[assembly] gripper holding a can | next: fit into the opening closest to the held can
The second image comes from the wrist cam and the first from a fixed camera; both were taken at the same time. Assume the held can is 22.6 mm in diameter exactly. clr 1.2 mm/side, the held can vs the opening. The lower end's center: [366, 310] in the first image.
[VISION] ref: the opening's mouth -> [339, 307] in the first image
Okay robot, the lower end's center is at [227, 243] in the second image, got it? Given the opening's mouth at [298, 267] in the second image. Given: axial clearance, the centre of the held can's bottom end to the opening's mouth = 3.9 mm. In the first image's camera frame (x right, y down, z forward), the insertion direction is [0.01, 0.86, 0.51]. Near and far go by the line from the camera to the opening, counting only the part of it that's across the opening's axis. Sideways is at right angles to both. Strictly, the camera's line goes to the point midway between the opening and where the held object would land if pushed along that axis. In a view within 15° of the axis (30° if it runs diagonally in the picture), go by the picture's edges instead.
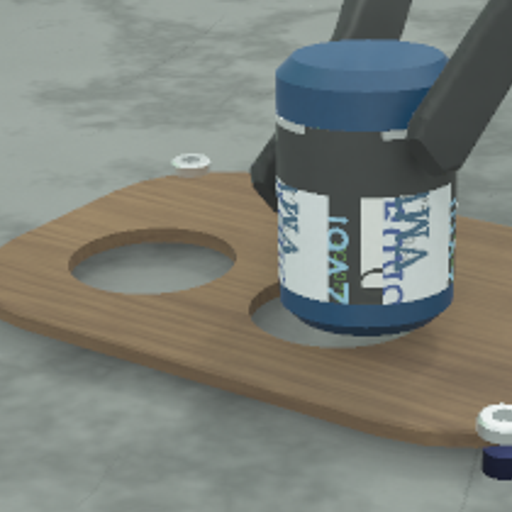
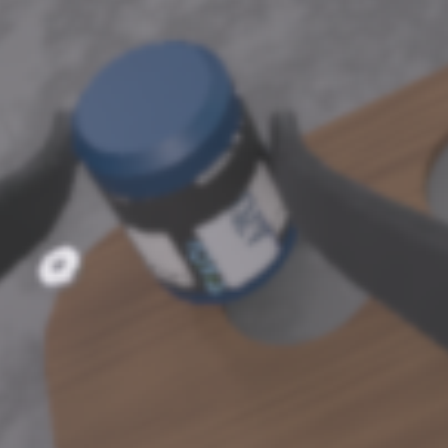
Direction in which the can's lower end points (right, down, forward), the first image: [0.01, 0.89, 0.45]
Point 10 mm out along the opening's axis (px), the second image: [273, 223]
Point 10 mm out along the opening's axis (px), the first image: [338, 239]
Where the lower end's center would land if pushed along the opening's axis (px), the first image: [366, 337]
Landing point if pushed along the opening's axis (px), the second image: [238, 260]
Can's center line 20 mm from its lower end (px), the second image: [178, 157]
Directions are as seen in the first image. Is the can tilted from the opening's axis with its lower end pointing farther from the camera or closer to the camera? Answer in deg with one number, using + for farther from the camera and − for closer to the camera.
-4.1
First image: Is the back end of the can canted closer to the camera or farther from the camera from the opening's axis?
Farther
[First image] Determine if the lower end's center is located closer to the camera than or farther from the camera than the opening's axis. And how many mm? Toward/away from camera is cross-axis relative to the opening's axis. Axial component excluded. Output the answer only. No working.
9.4 mm closer
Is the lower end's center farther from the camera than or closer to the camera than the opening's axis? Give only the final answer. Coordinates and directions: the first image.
Closer
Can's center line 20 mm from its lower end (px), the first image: [367, 159]
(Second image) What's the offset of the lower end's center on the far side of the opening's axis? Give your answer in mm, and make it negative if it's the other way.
+7.3
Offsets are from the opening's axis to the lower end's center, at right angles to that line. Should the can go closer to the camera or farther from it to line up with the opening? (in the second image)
Closer
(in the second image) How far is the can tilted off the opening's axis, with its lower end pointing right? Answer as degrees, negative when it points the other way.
-1.5
